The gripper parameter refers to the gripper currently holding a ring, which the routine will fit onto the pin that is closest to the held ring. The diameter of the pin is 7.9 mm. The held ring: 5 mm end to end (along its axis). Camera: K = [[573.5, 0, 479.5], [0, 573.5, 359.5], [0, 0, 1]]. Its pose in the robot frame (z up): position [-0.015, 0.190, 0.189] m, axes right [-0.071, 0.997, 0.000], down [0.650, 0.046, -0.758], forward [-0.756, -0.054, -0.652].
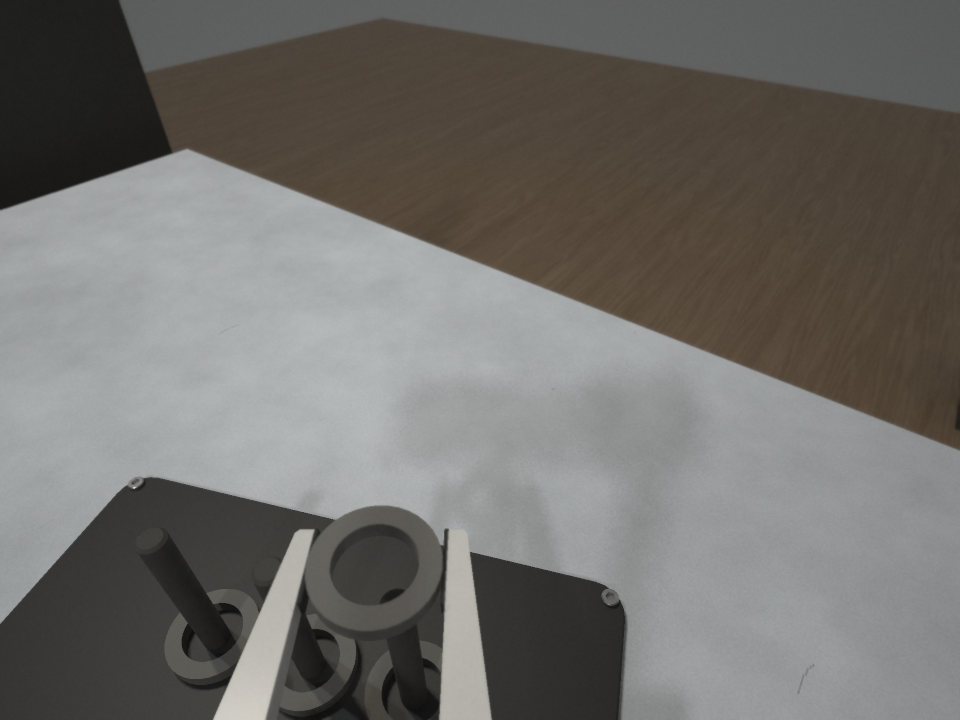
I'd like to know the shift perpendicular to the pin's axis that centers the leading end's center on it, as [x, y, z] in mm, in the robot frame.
[-1.6, 2.3, 0.0]
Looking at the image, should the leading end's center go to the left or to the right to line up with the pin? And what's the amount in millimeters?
2.7 mm right
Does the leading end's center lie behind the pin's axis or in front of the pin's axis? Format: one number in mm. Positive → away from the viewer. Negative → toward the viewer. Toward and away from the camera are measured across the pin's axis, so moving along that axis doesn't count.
-0.6
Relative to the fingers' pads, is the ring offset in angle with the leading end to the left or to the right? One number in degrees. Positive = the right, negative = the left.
-3
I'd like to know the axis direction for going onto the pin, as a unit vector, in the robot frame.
[0.00, 0.00, -1.00]
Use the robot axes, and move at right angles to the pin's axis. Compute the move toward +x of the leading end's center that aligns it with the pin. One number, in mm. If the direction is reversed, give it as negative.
-1.6
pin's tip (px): (395, 602)
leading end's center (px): (376, 574)
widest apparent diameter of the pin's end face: 28 px
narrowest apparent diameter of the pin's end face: 25 px
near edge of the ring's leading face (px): (389, 638)
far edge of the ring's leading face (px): (365, 519)
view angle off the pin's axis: 27°
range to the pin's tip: 14.5 cm
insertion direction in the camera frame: [0.00, 0.76, 0.65]
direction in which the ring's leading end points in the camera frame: [-0.05, 0.76, 0.65]
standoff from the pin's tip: 15.5 mm
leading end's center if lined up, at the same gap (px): (388, 567)
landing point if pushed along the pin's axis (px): (384, 608)
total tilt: 3°
